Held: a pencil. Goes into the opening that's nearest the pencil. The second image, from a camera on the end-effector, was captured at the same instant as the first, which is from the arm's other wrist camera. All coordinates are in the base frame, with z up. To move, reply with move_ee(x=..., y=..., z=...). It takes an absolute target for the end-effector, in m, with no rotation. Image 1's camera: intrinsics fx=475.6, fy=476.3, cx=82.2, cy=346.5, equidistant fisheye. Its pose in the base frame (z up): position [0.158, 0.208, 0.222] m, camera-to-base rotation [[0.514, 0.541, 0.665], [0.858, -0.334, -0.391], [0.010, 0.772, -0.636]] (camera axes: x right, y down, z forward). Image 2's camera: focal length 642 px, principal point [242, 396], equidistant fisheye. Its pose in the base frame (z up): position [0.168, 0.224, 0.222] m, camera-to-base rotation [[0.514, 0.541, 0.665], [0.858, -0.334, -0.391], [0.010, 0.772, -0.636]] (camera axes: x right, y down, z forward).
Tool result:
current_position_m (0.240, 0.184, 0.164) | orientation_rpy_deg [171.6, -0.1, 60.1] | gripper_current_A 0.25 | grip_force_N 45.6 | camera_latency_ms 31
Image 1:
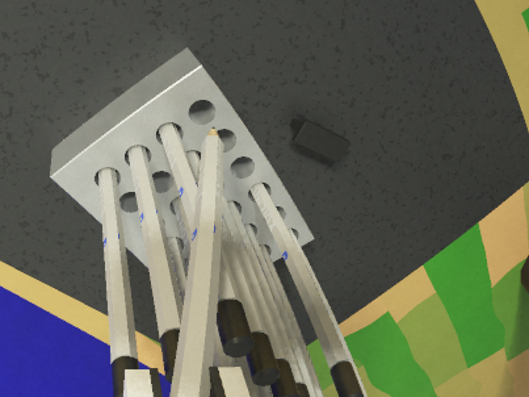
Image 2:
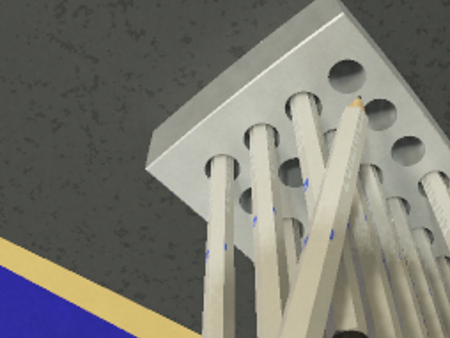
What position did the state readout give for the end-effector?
(0.240, 0.184, 0.164)

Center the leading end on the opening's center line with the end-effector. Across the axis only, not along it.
move_ee(x=0.239, y=0.183, z=0.164)

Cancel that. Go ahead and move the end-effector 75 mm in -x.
move_ee(x=0.165, y=0.184, z=0.164)
